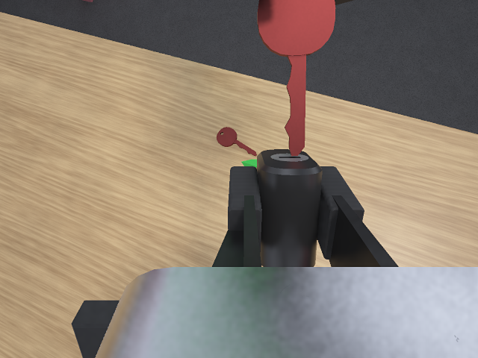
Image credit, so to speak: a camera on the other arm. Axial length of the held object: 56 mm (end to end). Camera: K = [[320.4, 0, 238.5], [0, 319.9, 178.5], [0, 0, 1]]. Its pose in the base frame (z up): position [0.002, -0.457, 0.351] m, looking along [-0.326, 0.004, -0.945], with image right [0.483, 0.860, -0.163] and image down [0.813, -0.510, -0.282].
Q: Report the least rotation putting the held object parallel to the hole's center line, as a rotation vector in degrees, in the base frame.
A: [2, 5, -2]

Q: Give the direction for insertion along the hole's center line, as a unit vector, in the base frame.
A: [0.69, -0.49, -0.53]

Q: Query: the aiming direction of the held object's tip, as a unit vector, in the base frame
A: [0.75, -0.49, -0.44]

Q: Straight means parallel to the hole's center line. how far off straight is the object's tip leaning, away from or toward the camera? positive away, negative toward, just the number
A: -6°

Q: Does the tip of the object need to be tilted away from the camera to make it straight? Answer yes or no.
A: yes

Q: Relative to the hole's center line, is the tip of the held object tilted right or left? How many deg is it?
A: Right, 2 deg

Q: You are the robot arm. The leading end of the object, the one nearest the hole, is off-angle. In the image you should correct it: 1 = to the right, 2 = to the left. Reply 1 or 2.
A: 2
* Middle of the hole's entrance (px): [289, 157]
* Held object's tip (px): [294, 155]
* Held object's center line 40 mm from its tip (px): [295, 29]
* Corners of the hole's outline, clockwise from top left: [278, 156], [299, 156], [301, 158], [279, 158]
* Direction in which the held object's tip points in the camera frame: [0.02, 0.99, 0.17]

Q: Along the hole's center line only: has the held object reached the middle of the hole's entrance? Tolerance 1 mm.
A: Yes
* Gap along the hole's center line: 0.5 mm
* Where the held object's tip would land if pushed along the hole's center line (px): [294, 157]
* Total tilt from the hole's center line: 6 deg
